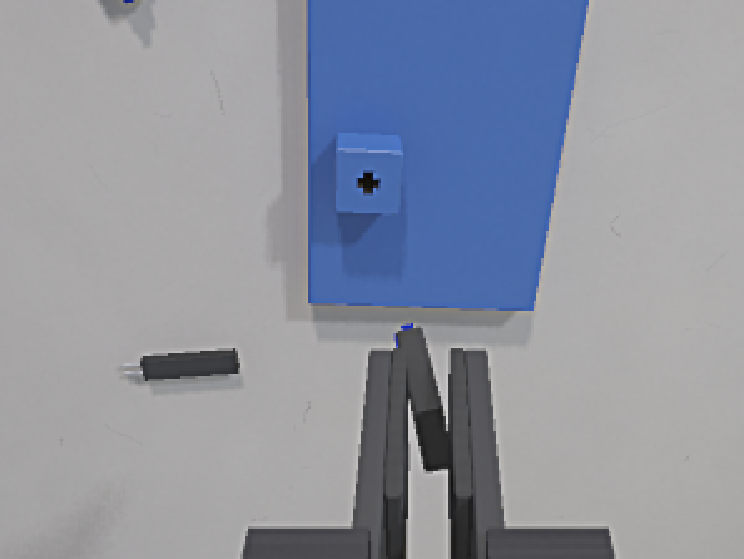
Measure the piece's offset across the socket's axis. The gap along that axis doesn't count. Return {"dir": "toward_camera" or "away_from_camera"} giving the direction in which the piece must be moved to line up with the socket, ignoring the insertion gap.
{"dir": "toward_camera"}

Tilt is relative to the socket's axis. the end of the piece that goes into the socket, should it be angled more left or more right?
right

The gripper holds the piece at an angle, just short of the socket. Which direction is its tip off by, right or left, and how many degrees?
Left, 4 degrees

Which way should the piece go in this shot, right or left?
It should go left.

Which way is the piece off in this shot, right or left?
It's off to the right.
